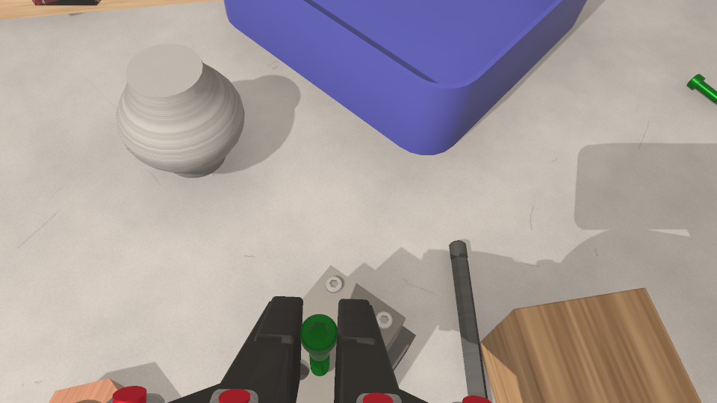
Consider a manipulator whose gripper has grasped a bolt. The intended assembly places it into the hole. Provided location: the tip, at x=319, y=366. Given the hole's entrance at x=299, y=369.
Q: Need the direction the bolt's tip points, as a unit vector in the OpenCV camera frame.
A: [-0.07, 0.51, 0.86]
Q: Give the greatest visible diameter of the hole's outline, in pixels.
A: 22 px
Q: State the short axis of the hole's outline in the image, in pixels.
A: 21 px
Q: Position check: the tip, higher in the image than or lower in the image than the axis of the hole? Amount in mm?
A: Higher, 0.3 mm
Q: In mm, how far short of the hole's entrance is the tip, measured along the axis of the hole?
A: Can't tell exactly when looking along the axis: about 0 to 6 mm. A side view would help.
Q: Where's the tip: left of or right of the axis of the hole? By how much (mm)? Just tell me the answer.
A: Right, 6.6 mm
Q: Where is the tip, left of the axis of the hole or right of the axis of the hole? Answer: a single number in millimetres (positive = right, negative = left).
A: 6.6
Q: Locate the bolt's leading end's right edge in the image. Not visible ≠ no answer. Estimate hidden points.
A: x=329, y=367
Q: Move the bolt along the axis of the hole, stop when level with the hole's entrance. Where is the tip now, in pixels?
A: x=320, y=368
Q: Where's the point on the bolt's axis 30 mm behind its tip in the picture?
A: x=319, y=341
